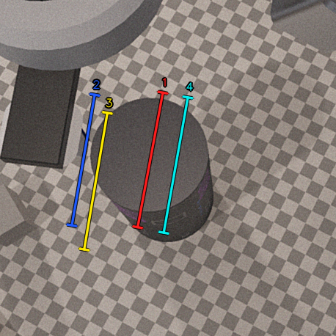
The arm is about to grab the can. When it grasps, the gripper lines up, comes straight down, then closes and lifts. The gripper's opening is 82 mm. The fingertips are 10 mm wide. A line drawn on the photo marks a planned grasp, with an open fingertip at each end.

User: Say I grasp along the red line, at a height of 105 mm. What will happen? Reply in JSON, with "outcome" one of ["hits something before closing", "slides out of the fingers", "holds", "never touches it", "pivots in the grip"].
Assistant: {"outcome": "holds"}
